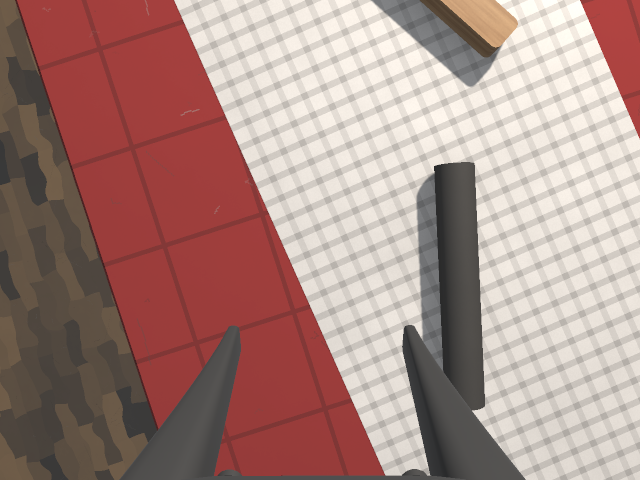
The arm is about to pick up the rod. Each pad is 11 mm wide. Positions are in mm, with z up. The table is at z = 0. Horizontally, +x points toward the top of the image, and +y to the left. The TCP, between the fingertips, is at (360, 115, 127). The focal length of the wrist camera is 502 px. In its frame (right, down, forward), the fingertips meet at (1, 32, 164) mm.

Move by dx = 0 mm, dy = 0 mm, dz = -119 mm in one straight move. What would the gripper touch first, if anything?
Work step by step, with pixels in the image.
Path of the gripper's tip: (321, 337) to (321, 292)
Height above the table: 127 mm to 8 mm
Nothing is in the way.
Answer: Nothing
